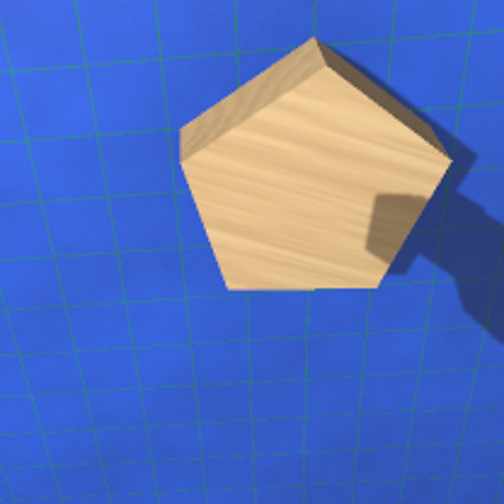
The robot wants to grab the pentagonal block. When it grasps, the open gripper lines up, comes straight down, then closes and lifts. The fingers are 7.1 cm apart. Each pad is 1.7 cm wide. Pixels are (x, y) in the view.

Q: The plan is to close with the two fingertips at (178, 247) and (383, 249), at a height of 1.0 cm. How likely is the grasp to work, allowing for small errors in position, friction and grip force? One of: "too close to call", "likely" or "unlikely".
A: too close to call
